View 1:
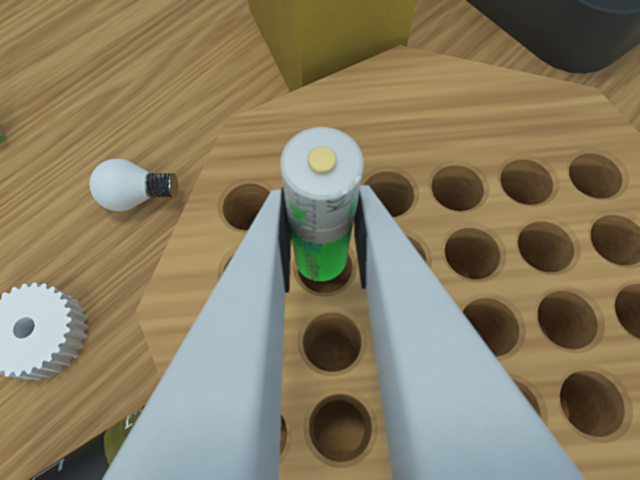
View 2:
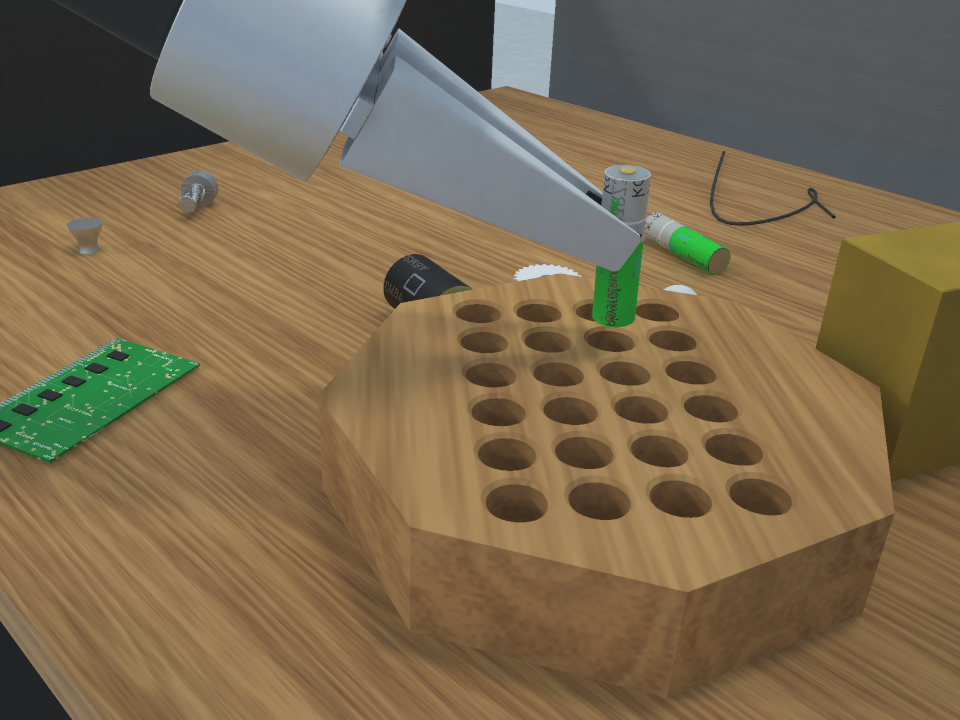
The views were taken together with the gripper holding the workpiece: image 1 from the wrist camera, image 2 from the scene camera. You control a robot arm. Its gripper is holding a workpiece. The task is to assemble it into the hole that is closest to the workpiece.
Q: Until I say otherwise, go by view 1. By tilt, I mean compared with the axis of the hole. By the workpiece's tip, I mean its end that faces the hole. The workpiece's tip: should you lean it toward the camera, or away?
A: toward

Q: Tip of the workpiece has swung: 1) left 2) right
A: 1

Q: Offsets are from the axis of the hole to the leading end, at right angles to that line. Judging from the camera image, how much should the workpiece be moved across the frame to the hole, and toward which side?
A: 1 mm toward the right

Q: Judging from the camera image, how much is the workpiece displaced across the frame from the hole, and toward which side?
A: 1 mm toward the left
